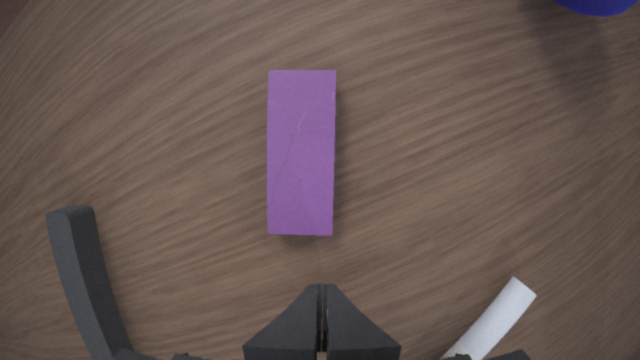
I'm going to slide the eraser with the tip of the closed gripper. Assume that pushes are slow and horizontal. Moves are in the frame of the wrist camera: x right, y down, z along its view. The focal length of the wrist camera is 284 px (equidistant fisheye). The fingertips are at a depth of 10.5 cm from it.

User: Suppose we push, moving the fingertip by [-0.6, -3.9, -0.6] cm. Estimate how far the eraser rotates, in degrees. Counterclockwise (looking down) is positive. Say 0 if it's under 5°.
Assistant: 0
